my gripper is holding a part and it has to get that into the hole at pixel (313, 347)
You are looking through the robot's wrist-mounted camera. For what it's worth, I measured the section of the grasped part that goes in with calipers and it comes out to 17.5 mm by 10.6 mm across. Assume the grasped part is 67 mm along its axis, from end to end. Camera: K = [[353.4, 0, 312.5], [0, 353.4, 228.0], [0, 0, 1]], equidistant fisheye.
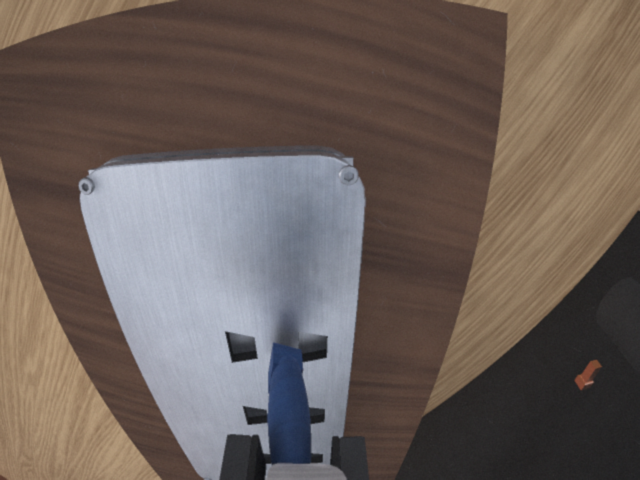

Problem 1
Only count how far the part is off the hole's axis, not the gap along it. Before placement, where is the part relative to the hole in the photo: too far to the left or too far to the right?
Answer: It's too far to the left.

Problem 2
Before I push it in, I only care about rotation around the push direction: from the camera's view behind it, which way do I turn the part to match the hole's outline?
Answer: Counterclockwise

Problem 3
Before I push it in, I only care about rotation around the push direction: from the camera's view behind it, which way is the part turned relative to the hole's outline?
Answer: Clockwise

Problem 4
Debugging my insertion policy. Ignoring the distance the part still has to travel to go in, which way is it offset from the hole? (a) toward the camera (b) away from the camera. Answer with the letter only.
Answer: b

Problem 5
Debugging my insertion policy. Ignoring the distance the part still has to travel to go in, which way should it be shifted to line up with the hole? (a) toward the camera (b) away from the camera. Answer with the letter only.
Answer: a

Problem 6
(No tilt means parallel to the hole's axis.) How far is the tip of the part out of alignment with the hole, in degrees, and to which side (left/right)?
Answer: 4 degrees, left

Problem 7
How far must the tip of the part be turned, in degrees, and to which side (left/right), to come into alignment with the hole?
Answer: 4 degrees, right

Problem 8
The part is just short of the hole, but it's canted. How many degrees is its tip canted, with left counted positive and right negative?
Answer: +4°
